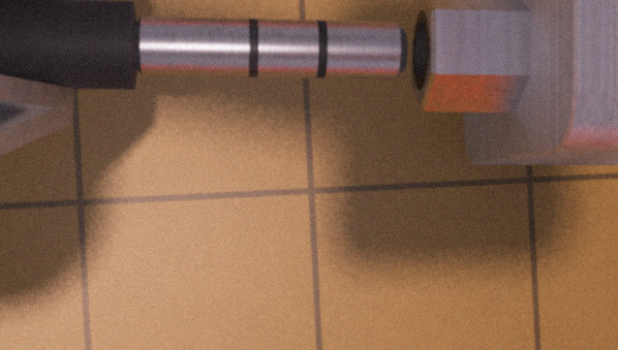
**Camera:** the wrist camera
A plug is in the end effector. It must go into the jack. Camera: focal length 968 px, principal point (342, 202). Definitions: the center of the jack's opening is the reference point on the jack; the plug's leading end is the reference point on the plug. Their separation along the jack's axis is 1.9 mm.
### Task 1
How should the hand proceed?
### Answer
It's lined up and straight, so slide it straight in.
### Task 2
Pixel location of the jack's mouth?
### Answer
(420, 50)
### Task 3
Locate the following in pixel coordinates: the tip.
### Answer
(404, 50)
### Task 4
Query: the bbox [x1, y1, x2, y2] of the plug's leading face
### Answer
[400, 30, 407, 70]
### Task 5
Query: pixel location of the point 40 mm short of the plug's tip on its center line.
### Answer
(39, 43)
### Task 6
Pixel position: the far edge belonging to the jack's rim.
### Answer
(415, 50)
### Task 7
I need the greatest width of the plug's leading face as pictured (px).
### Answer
40 px
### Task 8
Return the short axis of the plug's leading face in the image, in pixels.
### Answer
7 px
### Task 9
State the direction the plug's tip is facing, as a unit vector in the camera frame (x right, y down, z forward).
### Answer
[0.99, 0.00, 0.12]
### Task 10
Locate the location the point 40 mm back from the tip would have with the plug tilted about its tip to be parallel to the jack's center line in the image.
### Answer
(39, 43)
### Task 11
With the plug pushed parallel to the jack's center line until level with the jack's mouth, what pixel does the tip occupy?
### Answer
(420, 51)
